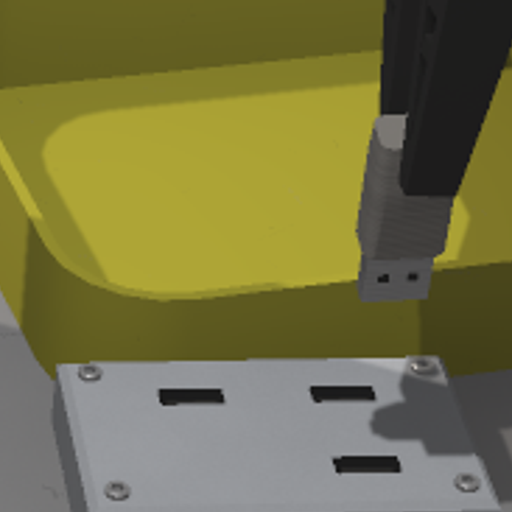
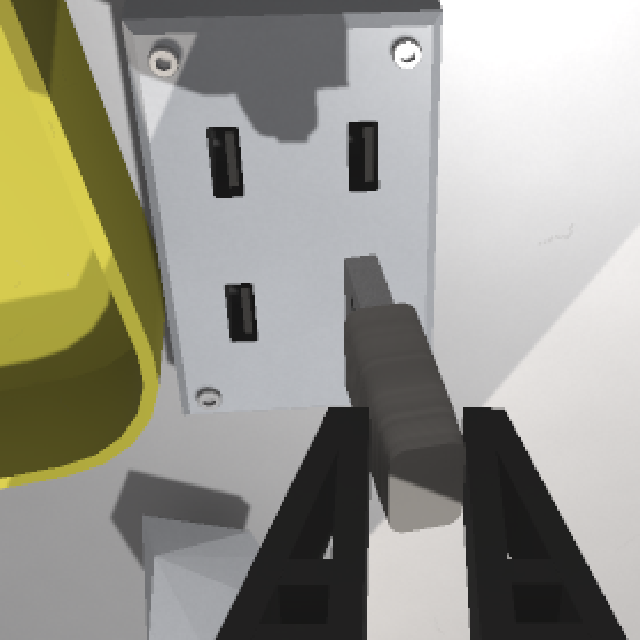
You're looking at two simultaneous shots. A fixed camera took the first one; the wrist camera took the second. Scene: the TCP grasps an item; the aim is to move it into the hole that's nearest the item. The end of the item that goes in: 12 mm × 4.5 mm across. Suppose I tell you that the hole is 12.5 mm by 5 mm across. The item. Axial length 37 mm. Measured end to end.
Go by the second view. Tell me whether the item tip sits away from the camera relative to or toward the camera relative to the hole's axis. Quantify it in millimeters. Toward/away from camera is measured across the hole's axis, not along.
0 mm
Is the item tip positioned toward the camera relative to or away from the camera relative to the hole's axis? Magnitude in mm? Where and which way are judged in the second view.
0 mm
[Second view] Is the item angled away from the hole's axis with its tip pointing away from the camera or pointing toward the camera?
Toward
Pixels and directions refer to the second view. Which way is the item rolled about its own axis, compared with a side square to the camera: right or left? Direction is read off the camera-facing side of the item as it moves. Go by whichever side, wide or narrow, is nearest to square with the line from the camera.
Right
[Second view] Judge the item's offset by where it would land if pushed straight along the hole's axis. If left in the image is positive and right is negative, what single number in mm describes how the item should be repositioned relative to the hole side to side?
-3 mm
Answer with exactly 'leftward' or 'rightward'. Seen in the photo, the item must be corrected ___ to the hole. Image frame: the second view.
rightward
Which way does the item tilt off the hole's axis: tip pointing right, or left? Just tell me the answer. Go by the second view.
Left
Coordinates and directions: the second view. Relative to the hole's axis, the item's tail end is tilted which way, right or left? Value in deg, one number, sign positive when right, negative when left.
+7
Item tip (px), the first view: (391, 292)
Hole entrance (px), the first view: (366, 464)
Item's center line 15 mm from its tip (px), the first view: (402, 229)
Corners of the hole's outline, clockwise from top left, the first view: (331, 456), (396, 455), (402, 472), (336, 473)
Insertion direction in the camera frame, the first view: [-0.05, 0.78, 0.62]
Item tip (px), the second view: (360, 290)
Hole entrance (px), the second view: (363, 157)
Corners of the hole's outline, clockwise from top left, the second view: (346, 121), (378, 120), (379, 191), (348, 192)
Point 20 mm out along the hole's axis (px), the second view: (373, 224)
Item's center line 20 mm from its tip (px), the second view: (393, 389)
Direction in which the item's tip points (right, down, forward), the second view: [-0.24, -0.69, 0.68]
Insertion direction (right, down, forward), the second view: [-0.11, -0.66, 0.74]
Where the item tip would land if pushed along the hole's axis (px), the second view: (344, 158)
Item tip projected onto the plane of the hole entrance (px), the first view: (363, 454)
